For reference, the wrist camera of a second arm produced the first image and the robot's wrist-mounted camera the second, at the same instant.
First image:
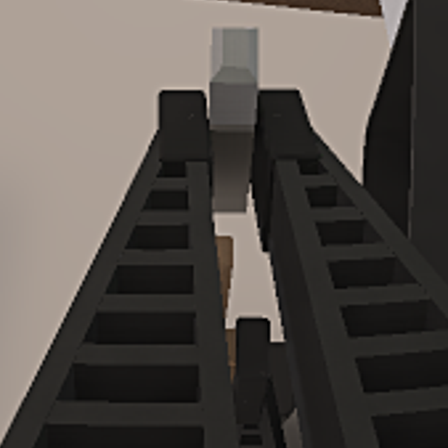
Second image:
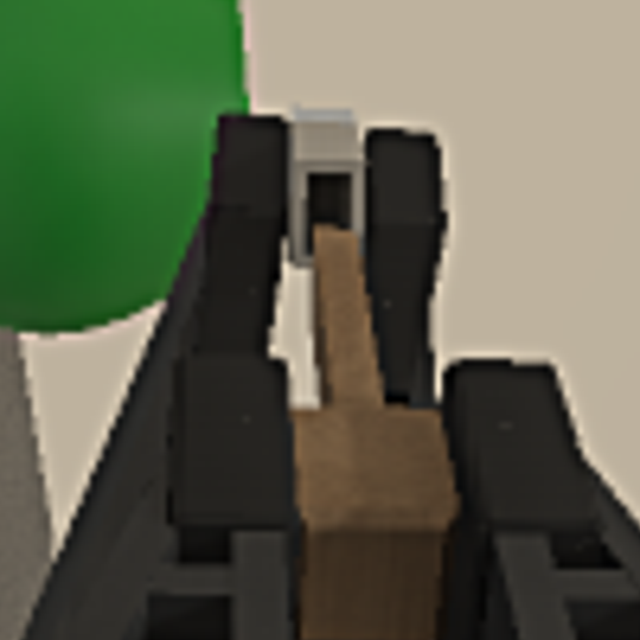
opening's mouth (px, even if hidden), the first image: (227,187)
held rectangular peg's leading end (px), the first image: (224,250)
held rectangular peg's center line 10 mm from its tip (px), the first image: (220,279)
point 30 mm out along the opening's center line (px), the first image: (222,261)
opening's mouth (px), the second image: (328,215)
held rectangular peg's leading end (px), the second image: (332,269)
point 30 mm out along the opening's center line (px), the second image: (336,280)
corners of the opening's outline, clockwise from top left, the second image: (306,171), (352,173), (349,258), (303,256)
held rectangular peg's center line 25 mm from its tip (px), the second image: (349,399)
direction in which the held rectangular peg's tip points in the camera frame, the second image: [0.04, -0.30, 0.95]
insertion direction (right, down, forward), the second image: [0.08, -0.09, 0.99]
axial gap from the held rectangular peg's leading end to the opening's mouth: 24.4 mm
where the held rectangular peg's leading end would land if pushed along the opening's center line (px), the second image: (325,217)
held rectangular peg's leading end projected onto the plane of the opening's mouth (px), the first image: (228,188)
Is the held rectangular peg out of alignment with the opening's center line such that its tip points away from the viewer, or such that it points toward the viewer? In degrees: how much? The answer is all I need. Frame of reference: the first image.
away, 12°
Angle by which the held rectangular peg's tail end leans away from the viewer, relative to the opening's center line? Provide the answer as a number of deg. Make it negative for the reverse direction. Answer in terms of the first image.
-12
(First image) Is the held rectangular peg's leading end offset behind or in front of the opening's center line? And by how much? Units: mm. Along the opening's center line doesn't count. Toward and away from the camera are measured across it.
in front, 0.2 mm
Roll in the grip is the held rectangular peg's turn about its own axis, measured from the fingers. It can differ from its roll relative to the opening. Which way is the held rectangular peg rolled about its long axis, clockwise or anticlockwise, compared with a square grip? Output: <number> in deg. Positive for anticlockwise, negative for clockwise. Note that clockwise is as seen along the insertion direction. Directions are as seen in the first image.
0
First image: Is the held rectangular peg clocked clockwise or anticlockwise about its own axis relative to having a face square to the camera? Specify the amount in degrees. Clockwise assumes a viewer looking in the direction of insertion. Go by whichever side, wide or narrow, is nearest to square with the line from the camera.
clockwise, 4°
